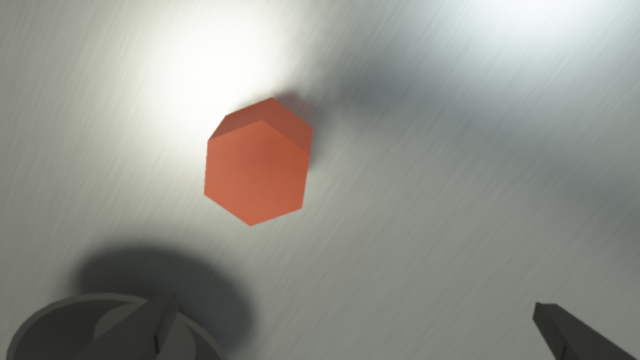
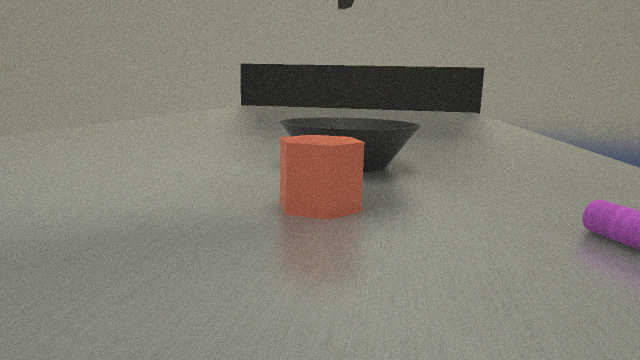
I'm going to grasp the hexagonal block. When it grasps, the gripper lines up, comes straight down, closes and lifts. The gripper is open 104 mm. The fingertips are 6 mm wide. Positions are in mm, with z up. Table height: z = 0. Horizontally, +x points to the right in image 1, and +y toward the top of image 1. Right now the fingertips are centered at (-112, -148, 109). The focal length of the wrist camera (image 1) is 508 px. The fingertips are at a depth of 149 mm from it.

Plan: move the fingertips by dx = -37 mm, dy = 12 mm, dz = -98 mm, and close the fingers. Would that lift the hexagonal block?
Yes
